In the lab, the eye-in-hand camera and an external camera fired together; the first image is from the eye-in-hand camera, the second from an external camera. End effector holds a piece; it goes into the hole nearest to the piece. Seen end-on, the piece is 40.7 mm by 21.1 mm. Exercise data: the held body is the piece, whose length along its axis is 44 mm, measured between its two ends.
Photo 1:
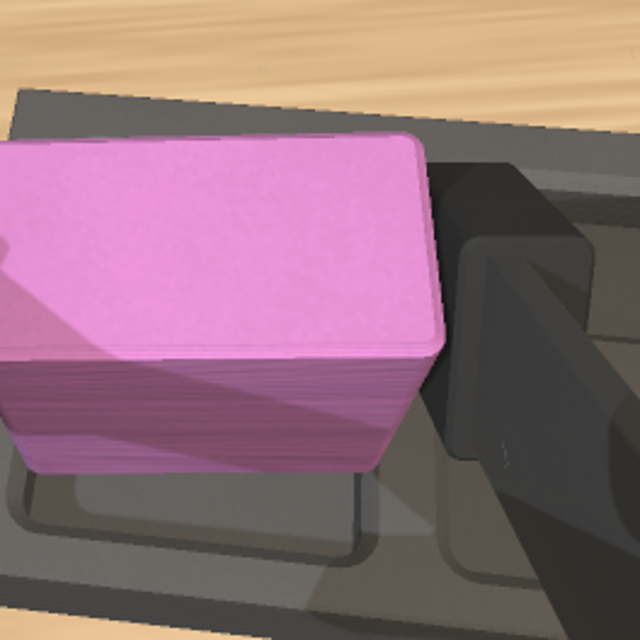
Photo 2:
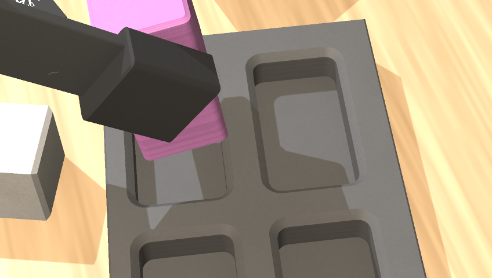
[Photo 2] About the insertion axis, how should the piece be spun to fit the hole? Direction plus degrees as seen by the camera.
CW 6.0°
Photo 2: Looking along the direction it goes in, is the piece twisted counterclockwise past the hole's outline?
Yes.
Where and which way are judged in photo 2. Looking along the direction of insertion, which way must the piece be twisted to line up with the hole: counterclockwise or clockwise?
clockwise
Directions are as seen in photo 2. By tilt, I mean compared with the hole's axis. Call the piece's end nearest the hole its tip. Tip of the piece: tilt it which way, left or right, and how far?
8.1° to the left
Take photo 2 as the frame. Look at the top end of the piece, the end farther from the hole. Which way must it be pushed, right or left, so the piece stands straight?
Right
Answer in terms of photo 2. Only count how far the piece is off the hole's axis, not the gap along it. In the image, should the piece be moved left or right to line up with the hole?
Left
